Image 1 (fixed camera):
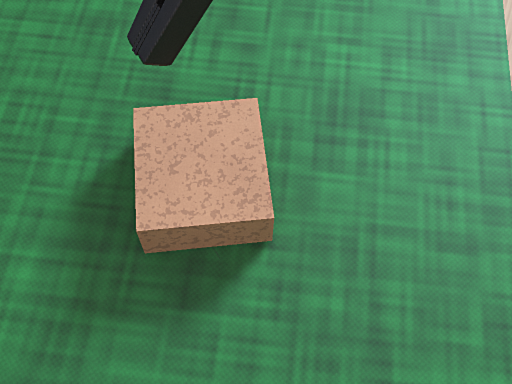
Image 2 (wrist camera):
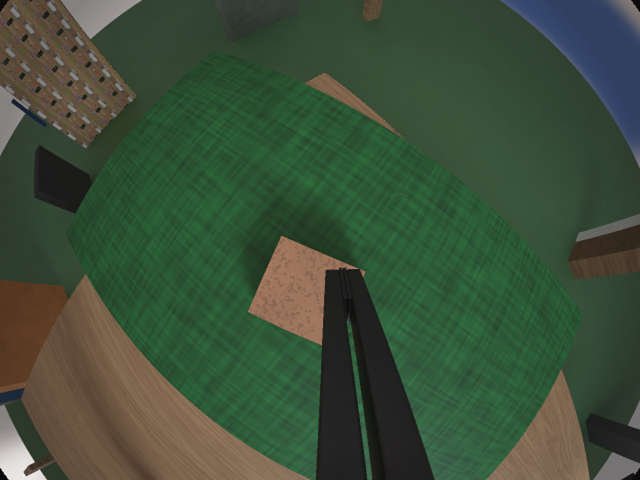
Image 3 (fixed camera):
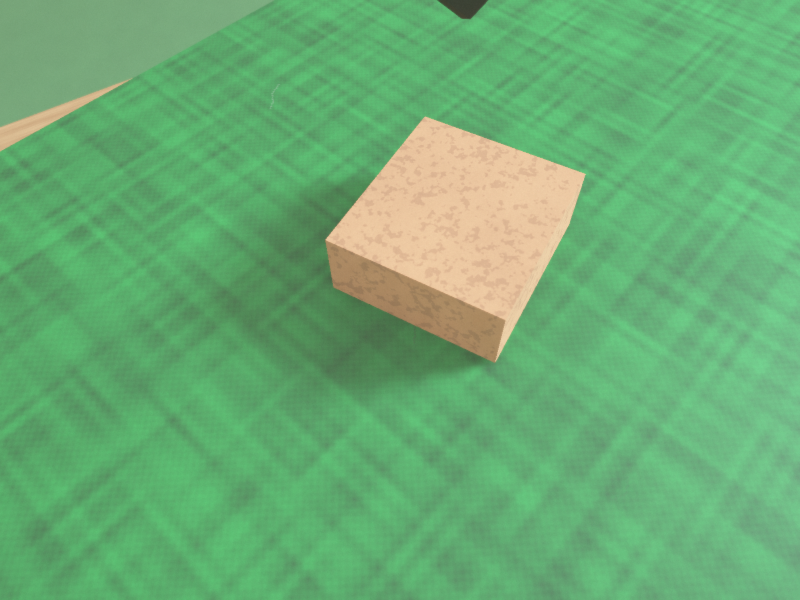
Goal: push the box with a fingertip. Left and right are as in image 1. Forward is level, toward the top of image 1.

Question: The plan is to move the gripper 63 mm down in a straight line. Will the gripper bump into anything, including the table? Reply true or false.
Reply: true
